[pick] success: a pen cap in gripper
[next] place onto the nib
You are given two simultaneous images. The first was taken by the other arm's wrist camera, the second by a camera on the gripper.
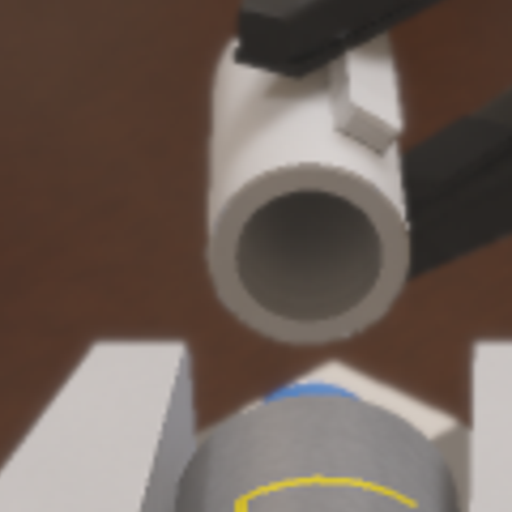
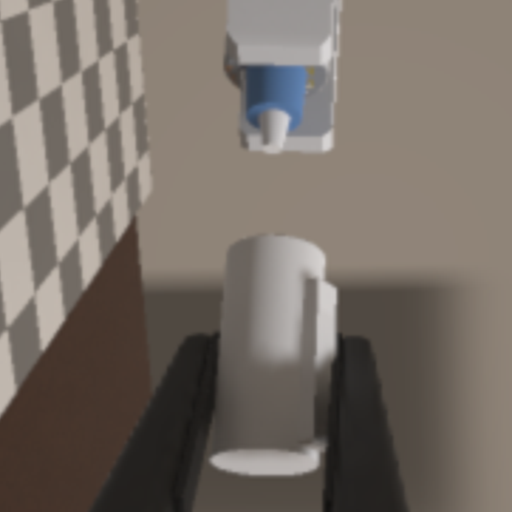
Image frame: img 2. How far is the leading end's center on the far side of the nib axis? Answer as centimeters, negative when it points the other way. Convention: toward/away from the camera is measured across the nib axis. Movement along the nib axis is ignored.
0.0

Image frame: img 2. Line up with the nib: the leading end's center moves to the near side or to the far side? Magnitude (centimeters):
0.0 cm

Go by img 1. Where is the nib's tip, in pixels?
(311, 399)

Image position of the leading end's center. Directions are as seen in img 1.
(309, 256)

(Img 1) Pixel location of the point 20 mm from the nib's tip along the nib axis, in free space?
(305, 262)

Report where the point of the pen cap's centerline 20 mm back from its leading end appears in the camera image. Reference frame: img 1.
(304, 144)

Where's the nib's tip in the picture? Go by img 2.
(272, 149)

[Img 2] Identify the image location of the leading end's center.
(275, 255)

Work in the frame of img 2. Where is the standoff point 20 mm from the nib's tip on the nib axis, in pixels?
(265, 268)

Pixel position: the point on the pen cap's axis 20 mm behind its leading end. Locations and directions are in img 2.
(268, 386)

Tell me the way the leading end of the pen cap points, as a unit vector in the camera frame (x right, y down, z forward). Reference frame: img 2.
[0.01, -0.91, 0.41]

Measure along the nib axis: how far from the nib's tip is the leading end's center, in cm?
1.8 cm

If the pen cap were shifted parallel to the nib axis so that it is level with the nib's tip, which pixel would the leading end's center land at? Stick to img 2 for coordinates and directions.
(281, 148)

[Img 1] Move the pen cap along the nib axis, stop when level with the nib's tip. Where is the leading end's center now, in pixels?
(314, 379)
